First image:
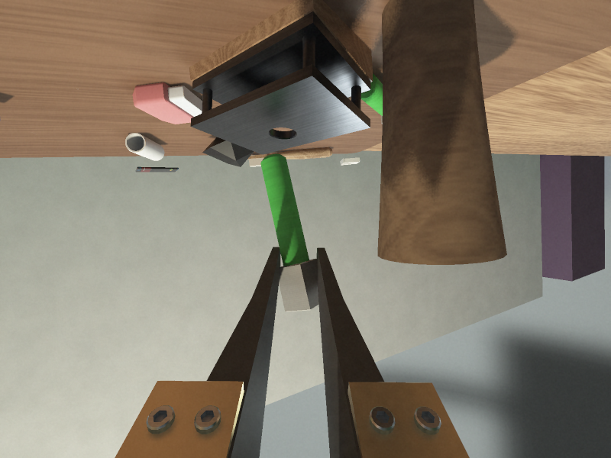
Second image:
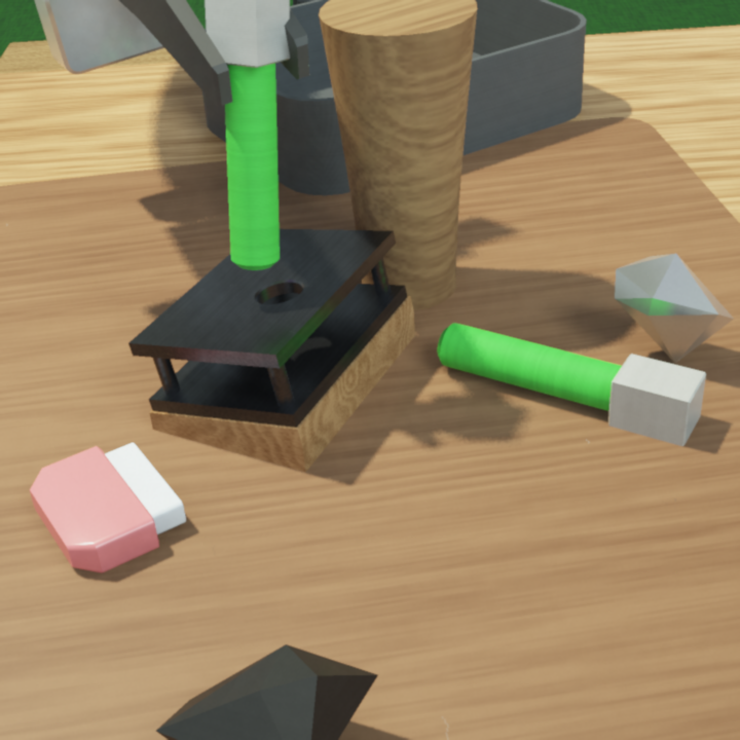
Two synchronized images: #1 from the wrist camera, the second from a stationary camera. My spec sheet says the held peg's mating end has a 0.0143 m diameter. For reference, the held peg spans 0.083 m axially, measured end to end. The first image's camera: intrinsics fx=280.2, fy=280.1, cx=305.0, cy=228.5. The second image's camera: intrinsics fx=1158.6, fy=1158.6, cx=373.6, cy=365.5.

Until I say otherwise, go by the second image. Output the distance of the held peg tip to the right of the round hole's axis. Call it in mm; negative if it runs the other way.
-5
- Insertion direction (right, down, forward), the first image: [0.02, -1.00, 0.07]
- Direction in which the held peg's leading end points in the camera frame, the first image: [-0.22, -0.97, 0.06]
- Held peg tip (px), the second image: (255, 264)
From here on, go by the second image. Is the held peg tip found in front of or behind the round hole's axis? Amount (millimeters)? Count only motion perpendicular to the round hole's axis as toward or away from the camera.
In front, 4 mm
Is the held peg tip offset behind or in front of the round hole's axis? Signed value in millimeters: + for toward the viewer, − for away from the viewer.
+4
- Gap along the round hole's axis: 13 mm
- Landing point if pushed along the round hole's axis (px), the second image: (266, 301)
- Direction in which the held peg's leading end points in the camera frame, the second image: [-0.01, 0.91, 0.41]
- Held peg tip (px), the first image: (272, 157)
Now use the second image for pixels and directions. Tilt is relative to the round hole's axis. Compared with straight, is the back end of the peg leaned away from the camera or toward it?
Away from the camera
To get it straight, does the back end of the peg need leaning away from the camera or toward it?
Toward the camera
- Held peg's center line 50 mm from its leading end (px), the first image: (292, 246)
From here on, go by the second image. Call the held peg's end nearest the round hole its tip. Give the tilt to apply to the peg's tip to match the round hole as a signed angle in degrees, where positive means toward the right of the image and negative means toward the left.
+13°
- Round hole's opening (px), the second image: (279, 291)
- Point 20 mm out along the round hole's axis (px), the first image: (281, 169)
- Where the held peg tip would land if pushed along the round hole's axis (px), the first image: (273, 135)
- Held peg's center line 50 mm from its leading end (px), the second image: (250, 94)
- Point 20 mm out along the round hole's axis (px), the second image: (262, 233)
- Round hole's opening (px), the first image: (282, 133)
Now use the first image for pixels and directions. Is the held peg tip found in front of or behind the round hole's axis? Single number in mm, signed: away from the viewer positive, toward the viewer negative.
+3
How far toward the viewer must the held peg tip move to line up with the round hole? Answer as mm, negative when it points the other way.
+3
